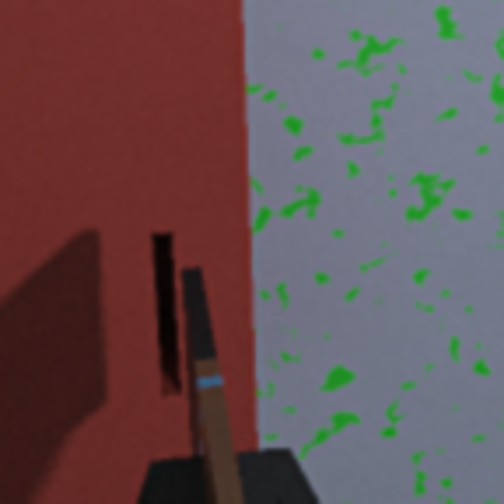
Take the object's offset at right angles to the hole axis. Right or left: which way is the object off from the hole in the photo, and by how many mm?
Right, 3 mm
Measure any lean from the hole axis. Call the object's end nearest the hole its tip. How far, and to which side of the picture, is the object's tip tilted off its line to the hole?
3° to the left
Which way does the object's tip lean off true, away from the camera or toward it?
Away
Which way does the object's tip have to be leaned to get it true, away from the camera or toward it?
Toward
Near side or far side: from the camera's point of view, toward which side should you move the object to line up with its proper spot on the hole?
Far side
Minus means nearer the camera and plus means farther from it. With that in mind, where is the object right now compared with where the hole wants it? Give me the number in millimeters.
-11 mm
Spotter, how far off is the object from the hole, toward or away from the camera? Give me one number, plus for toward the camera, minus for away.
+11 mm
